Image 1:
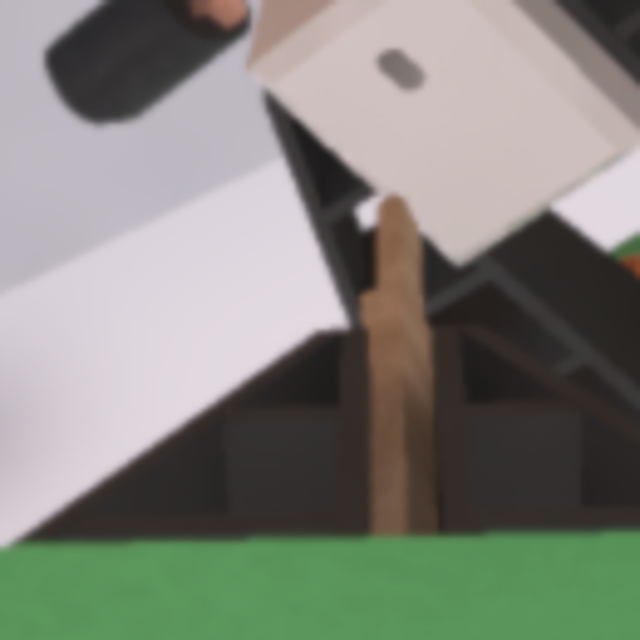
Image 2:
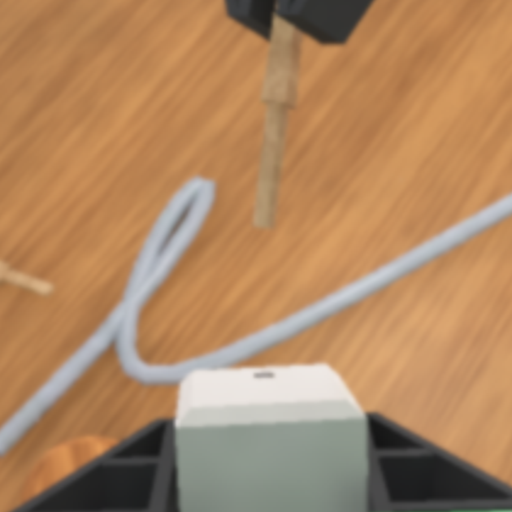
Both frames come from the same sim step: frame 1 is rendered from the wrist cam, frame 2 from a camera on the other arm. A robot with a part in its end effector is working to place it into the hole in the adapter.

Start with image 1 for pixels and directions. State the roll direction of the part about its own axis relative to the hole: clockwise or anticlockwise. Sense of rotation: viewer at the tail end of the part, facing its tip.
clockwise
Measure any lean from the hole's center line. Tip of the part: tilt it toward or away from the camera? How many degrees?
Toward, 9°
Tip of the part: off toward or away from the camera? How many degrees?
Away, 9°
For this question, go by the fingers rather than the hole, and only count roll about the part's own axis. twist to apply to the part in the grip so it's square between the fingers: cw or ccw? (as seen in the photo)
cw
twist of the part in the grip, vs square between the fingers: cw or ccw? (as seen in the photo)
ccw
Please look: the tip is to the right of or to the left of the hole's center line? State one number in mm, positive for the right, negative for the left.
1
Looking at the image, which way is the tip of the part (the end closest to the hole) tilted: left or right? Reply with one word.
left
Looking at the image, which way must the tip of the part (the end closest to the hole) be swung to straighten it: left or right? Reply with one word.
right
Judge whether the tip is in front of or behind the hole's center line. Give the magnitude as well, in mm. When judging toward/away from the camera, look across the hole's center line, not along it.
0 mm
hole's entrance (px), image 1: (401, 70)
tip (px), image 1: (398, 216)
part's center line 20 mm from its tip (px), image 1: (402, 373)
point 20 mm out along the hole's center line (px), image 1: (377, 230)
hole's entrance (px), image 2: (264, 375)
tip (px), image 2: (263, 227)
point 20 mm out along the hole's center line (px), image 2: (257, 207)
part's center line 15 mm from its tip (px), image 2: (279, 96)
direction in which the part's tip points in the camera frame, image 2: [-0.12, 0.98, 0.15]
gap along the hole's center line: 18 mm
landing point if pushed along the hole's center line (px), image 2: (269, 376)
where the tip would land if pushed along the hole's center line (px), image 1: (417, 76)
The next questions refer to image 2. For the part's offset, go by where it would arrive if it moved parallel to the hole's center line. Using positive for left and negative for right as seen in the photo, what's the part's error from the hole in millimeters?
-1 mm
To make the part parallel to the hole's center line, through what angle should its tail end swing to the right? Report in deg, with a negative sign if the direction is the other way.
-9
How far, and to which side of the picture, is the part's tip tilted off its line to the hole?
9° to the left
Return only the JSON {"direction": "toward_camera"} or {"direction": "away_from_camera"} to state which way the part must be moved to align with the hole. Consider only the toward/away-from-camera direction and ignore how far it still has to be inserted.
{"direction": "away_from_camera"}
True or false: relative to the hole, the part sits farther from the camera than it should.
False
